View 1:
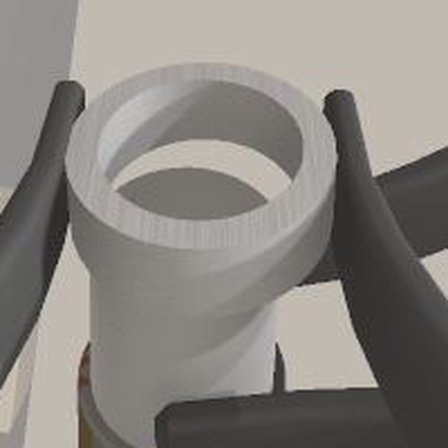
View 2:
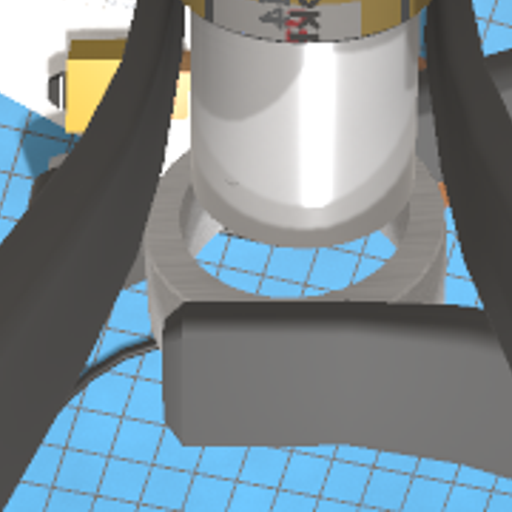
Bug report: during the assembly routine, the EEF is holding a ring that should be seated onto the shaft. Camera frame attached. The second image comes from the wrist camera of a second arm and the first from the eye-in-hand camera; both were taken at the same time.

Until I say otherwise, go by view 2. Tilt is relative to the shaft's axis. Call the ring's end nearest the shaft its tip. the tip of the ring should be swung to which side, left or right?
right

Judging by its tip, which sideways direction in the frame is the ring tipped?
Left

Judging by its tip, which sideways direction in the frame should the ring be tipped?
Right

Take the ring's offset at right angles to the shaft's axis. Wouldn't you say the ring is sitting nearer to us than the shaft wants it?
Yes

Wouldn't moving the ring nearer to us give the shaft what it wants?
No

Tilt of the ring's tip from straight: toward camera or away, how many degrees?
Toward, 2°

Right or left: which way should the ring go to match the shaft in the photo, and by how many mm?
Right, 1 mm

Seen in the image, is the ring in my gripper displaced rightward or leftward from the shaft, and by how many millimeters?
Leftward, 1 mm

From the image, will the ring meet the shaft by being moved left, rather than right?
No
